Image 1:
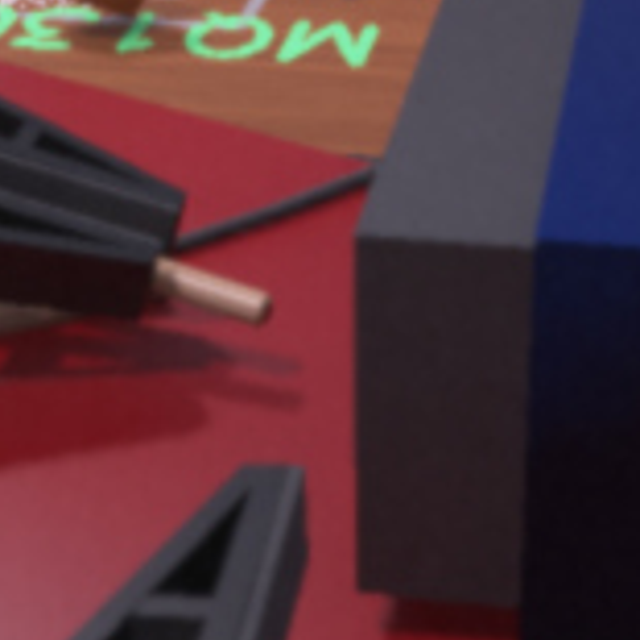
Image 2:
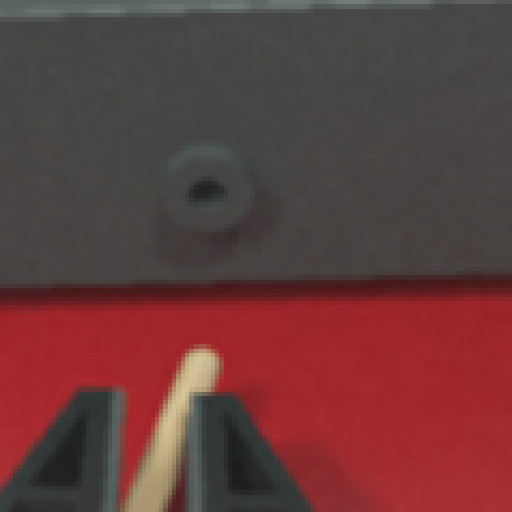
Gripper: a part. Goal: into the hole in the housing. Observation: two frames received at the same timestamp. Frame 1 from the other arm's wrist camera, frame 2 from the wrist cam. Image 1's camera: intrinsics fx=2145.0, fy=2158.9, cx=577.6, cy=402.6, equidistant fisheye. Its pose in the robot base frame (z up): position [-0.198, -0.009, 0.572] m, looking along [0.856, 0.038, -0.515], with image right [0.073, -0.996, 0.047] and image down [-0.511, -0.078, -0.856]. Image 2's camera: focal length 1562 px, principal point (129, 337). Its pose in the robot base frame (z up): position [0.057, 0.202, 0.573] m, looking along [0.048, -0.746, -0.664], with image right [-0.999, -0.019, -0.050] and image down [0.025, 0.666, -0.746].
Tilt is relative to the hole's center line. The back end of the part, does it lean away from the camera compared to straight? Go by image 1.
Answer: Yes

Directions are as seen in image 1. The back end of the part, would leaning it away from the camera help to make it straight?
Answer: No

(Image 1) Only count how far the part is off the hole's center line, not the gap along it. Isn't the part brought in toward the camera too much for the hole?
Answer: No

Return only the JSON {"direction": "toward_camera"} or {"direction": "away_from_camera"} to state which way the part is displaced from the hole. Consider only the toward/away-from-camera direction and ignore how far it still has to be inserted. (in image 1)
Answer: {"direction": "away_from_camera"}

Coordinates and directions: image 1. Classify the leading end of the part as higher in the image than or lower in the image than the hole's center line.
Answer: Lower

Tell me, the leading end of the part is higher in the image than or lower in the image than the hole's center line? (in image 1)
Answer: Lower

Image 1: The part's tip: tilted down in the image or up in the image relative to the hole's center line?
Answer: Down

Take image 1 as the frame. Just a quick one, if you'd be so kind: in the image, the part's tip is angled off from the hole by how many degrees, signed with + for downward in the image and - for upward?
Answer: +13°

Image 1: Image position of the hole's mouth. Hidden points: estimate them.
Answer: (397, 230)

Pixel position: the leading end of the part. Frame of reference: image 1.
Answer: (267, 312)

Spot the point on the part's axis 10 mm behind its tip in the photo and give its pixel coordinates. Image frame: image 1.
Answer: (203, 291)

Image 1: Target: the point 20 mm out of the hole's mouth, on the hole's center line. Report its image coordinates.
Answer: (250, 220)

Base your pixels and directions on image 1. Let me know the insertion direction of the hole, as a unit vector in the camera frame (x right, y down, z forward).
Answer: [1.00, 0.08, -0.04]

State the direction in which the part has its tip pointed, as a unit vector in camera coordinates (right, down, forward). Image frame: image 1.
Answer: [0.93, 0.31, -0.18]

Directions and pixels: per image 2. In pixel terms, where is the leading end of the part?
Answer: (203, 362)

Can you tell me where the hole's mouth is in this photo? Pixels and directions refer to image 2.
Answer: (207, 195)

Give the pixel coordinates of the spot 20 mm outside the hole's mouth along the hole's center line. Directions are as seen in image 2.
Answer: (210, 288)

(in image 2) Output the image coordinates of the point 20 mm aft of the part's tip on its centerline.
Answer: (167, 451)

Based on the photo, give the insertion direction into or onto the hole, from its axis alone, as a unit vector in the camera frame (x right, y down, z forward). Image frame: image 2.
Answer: [0.02, -0.67, 0.75]

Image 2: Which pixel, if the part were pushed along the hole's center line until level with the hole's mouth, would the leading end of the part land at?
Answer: (201, 277)

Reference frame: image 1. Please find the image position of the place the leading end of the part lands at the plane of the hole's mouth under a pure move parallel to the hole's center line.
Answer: (397, 322)
